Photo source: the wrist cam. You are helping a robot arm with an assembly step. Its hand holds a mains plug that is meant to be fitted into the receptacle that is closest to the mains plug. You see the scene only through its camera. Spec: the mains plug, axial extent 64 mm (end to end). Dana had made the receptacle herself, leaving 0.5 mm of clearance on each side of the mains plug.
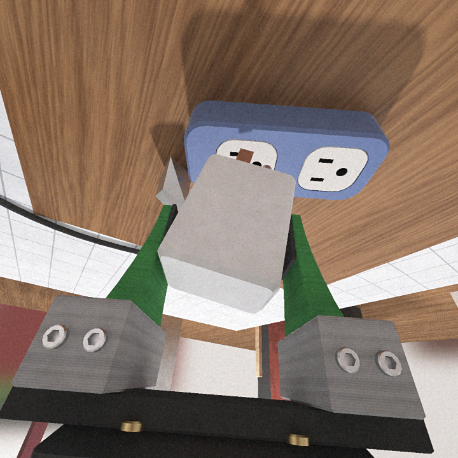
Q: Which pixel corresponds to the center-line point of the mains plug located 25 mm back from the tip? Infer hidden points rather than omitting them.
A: (242, 201)
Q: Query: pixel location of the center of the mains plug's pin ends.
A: (254, 165)
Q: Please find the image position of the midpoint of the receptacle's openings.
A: (245, 165)
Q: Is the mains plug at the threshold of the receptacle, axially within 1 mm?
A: no
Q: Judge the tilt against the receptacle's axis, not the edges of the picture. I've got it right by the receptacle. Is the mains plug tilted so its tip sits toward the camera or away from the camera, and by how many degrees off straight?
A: Tip away from the camera, 2°
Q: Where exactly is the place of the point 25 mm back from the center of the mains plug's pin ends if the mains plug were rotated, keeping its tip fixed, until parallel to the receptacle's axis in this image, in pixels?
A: (255, 203)
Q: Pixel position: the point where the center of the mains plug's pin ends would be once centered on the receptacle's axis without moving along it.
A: (245, 178)
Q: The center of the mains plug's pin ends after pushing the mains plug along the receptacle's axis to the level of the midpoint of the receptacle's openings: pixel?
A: (254, 151)
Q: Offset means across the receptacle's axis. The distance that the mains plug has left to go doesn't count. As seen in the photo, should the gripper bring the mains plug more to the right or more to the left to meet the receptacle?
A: It should bring it more to the left.
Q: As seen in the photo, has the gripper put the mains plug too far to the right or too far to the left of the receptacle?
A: It has put it too far to the right.
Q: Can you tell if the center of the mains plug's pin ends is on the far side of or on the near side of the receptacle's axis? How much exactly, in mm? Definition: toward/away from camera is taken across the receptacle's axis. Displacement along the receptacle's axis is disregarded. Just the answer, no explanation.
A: 8 mm to the near side
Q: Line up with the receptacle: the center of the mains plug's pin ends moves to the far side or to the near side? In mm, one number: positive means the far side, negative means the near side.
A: +8
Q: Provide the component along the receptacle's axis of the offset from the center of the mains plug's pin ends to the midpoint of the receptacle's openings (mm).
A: 11
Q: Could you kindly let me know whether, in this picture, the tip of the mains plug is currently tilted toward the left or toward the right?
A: The tip is tilted toward the right.
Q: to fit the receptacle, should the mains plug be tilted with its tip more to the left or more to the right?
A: left
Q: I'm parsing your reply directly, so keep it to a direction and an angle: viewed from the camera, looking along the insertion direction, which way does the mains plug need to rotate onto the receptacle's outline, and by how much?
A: counterclockwise 5°
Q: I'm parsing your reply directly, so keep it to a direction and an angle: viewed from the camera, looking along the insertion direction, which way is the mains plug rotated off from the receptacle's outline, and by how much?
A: clockwise 5°
